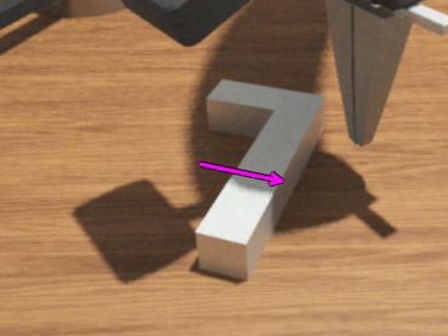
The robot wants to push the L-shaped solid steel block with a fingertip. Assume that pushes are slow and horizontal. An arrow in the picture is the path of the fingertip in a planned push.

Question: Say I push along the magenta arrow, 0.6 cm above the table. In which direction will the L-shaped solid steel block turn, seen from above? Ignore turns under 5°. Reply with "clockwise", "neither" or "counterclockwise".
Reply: counterclockwise
